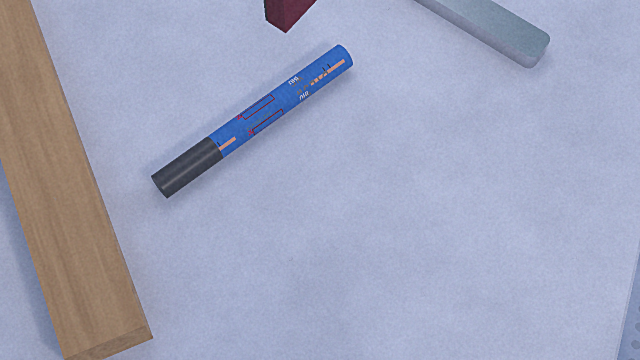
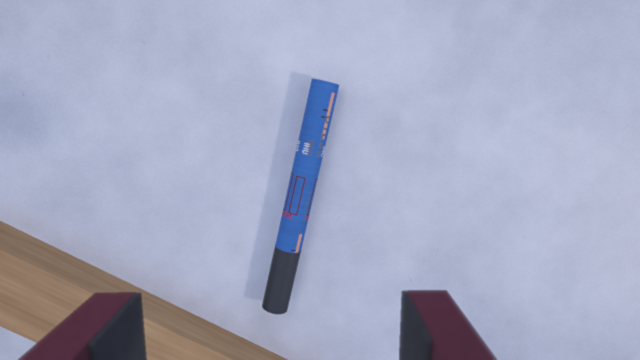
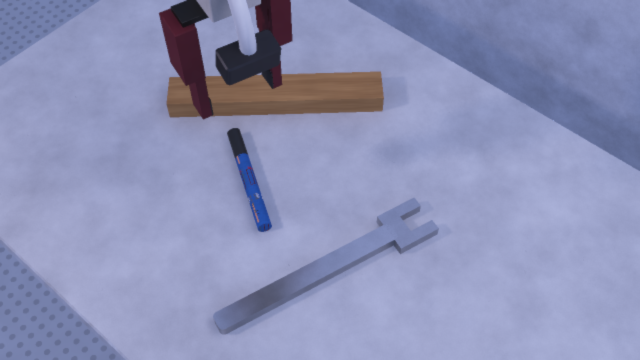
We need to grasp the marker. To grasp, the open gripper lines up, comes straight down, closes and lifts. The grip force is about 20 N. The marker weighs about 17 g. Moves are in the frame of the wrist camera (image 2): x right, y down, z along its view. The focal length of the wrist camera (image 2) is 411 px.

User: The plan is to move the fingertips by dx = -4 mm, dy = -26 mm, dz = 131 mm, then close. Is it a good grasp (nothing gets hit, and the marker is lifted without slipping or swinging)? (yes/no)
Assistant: no
